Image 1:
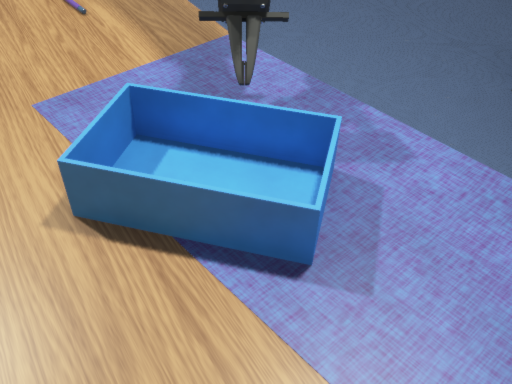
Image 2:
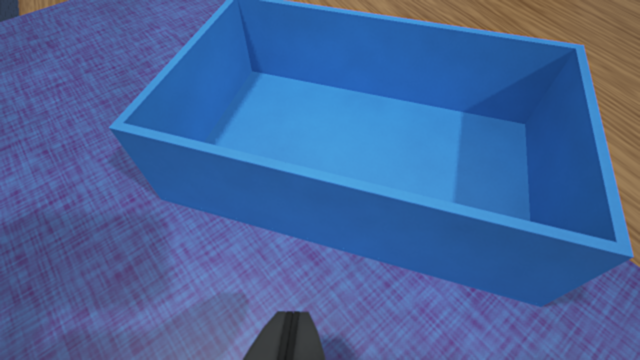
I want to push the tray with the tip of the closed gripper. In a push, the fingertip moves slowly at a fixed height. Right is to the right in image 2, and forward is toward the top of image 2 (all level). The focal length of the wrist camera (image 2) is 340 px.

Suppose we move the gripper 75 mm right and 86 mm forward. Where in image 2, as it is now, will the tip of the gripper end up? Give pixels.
(464, 120)

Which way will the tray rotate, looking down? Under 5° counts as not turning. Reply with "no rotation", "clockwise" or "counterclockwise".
counterclockwise
